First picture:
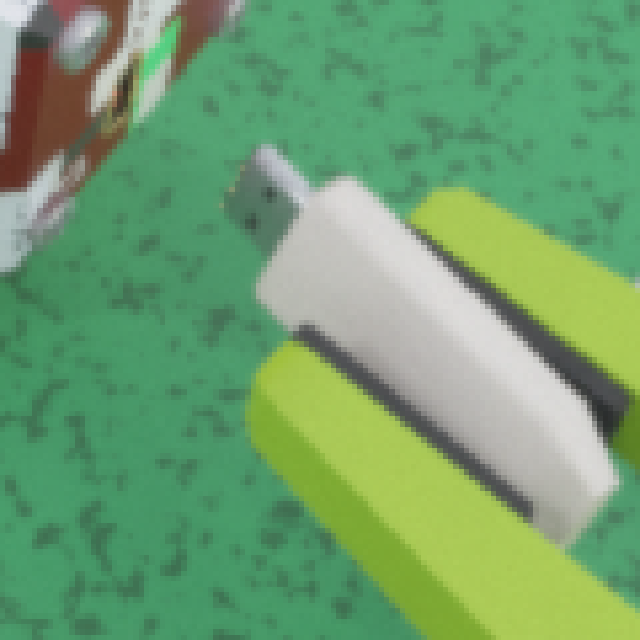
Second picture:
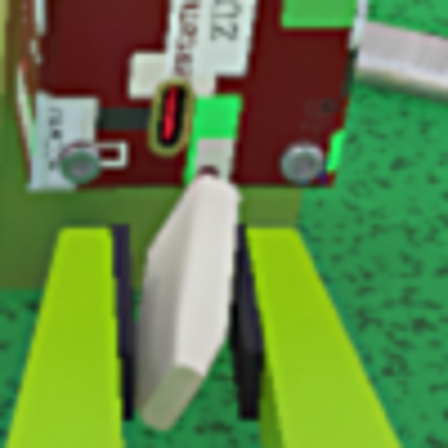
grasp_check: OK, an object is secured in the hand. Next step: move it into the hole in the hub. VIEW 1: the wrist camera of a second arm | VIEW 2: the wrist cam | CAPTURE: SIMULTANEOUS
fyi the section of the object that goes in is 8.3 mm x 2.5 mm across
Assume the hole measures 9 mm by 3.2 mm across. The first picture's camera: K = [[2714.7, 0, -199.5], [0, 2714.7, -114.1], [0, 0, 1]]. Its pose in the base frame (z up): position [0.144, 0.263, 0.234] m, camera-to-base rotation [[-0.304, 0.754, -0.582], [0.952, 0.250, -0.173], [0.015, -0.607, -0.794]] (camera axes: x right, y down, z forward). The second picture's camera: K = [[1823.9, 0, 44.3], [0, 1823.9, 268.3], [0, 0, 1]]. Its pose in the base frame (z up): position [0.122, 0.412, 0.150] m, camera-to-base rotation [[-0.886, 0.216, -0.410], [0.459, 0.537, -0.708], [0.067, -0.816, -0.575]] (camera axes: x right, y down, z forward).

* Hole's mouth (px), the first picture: [123, 93]
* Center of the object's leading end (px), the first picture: [243, 177]
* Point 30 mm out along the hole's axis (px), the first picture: [427, 290]
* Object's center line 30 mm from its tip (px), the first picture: [501, 435]
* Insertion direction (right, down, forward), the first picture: [-0.78, -0.50, 0.37]
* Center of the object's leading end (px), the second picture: [197, 191]
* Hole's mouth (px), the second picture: [171, 116]
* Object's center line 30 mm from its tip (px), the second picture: [178, 343]
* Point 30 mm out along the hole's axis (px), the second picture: [218, 259]
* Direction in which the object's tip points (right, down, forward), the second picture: [0.13, -0.56, 0.82]
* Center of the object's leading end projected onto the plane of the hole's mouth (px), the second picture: [180, 138]
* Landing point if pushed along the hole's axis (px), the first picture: [128, 102]
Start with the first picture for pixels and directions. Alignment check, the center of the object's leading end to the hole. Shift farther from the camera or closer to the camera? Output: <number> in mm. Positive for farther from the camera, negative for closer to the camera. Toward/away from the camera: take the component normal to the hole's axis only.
-3.4
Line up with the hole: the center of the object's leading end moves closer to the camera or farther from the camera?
Closer
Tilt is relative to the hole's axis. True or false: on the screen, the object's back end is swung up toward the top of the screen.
False
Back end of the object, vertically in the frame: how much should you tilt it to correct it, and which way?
12°, up
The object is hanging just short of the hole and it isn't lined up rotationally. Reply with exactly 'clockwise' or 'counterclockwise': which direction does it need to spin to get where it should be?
counterclockwise
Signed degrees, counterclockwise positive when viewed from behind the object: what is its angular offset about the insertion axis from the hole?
-22
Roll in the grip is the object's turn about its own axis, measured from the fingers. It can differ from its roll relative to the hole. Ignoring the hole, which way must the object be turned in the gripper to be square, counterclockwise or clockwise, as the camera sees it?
It must be turned counterclockwise in the gripper.
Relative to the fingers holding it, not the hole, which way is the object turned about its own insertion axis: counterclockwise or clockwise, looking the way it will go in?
Clockwise
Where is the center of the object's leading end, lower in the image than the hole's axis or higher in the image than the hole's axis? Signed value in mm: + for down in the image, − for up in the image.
0.4
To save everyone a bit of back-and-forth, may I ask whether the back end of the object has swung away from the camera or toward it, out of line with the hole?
Toward
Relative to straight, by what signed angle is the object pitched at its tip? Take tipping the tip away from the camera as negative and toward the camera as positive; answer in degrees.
-8°
